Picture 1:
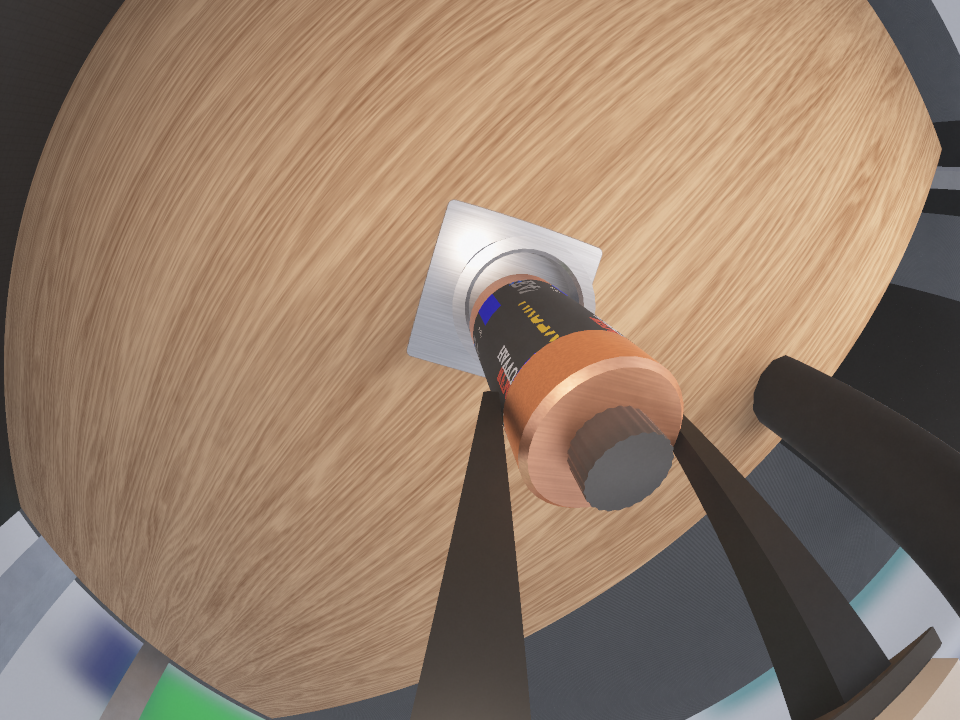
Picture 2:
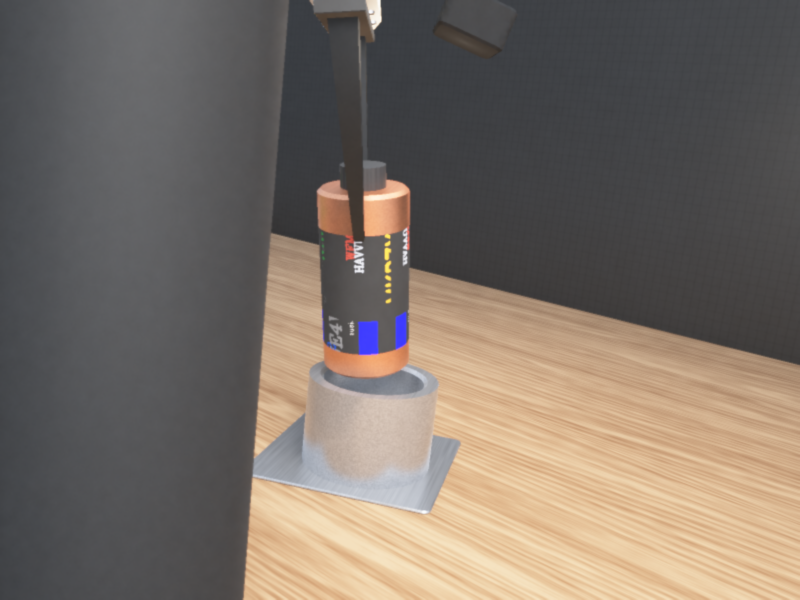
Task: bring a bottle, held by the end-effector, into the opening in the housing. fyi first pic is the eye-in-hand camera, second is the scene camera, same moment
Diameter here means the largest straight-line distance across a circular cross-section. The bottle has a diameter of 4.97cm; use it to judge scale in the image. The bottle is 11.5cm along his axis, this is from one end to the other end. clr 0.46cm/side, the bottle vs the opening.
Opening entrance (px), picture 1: [525, 309]
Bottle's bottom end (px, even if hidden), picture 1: [518, 321]
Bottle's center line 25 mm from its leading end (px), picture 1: [531, 339]
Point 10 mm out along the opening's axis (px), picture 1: [528, 312]
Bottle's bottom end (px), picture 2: [366, 361]
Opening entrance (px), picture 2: [374, 376]
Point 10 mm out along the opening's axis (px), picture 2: [376, 360]
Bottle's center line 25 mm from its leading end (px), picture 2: [365, 322]
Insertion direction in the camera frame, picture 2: [-0.11, 0.97, 0.22]
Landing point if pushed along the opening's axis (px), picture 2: [365, 373]
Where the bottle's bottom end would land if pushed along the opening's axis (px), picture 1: [516, 319]
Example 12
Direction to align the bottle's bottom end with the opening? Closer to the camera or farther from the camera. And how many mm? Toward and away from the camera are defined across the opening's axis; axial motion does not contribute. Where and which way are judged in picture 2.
4 mm closer
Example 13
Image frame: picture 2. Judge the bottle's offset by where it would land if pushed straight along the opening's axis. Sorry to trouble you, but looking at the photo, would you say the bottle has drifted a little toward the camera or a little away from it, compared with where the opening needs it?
away
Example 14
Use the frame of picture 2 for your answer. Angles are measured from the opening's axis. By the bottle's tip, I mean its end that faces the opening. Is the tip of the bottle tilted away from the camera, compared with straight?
Yes
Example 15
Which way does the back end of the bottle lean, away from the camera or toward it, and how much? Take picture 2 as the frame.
Toward the camera, 8 degrees.
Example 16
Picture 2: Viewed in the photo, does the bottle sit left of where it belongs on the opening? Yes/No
Yes
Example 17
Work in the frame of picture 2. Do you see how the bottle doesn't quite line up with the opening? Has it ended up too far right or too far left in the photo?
It's ended up too far left.
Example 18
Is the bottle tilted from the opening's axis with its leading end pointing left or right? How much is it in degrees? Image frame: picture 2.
6 degrees right
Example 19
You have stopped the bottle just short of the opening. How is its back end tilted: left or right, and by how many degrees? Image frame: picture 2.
Left, 6°
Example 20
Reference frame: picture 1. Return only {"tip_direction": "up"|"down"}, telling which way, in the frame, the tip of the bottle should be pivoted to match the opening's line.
{"tip_direction": "down"}
